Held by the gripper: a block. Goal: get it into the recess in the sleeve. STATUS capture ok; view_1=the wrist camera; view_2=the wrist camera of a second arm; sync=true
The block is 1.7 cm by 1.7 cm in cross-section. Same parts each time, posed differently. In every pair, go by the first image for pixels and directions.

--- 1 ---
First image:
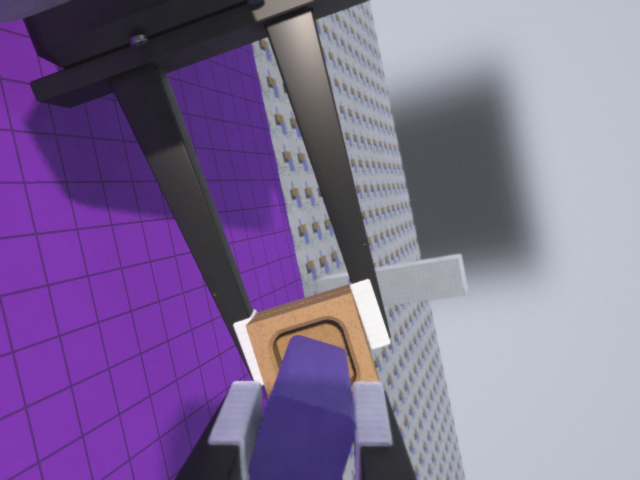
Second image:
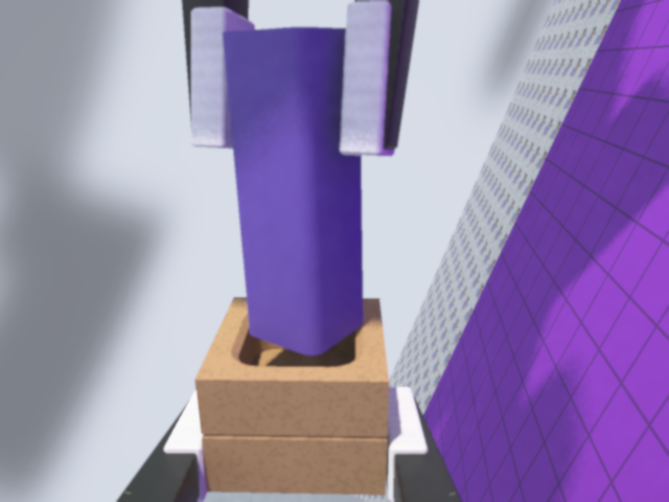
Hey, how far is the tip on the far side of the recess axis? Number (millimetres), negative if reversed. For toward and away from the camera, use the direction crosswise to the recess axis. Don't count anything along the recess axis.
+2
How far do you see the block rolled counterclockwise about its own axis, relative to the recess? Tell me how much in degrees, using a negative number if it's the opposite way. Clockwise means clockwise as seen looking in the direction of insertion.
-34
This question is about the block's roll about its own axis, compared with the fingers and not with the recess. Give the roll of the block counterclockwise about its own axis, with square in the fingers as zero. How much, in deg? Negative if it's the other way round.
-17

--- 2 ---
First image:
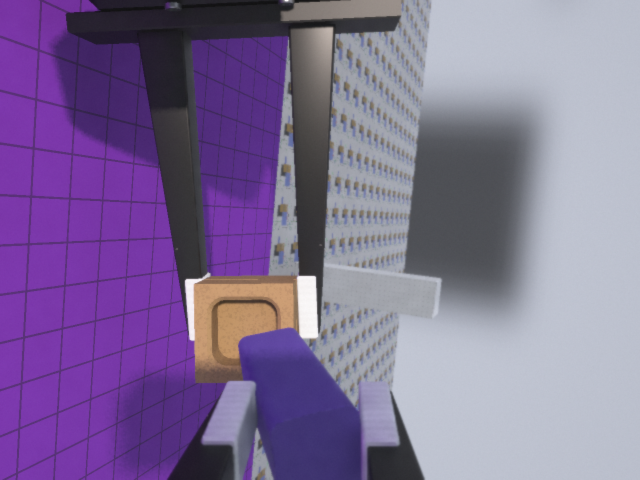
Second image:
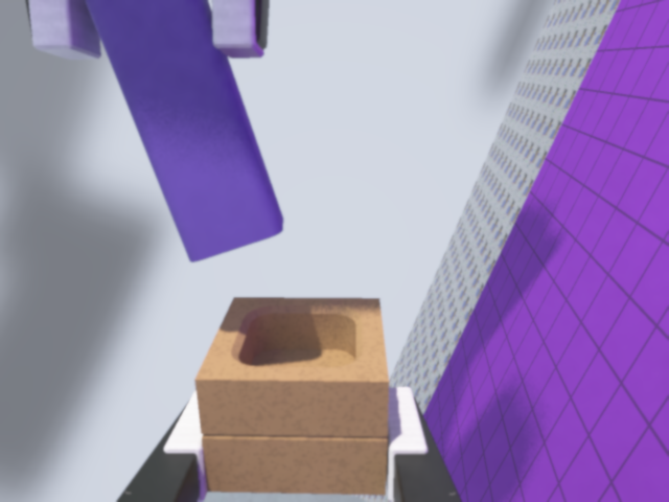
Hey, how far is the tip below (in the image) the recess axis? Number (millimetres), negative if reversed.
+4
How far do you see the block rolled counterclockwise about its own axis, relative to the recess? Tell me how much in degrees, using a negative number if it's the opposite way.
+7
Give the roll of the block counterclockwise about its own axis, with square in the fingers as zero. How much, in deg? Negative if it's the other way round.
+7
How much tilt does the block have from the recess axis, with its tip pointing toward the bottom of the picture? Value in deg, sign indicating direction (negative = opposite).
-4
